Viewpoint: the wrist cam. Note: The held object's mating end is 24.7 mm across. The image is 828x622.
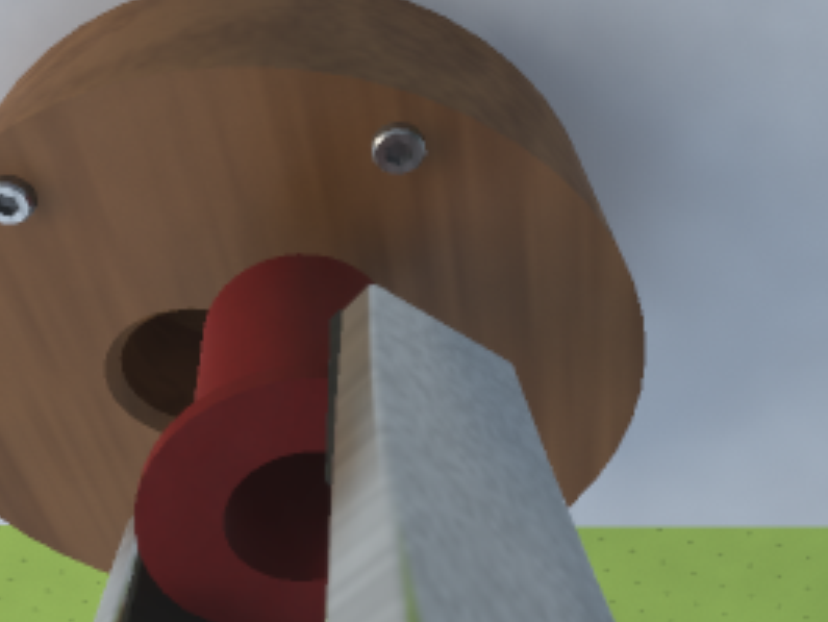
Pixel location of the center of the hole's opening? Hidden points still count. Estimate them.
(199, 378)
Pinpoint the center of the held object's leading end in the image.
(299, 336)
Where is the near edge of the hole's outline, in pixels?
(206, 319)
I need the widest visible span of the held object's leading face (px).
190
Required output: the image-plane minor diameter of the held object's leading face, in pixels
157
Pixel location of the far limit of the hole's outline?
(194, 431)
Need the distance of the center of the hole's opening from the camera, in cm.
13.2 cm
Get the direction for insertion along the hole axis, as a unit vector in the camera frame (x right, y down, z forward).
[0.00, -0.50, 0.87]
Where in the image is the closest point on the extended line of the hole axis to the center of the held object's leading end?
(188, 435)
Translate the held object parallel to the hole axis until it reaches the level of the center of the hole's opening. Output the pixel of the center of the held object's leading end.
(303, 282)
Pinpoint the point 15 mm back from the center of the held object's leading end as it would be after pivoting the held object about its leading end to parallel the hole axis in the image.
(292, 434)
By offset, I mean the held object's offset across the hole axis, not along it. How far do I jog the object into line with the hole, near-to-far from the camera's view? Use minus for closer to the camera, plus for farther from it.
+22.0 mm
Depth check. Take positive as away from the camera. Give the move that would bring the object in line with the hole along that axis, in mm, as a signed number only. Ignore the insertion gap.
+22.0
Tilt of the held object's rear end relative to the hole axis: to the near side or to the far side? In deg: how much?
10° to the near side
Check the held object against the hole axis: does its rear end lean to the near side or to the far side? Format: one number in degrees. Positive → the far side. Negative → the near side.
-10
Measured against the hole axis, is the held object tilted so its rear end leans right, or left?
Right
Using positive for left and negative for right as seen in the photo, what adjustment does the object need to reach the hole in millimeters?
+13.0 mm
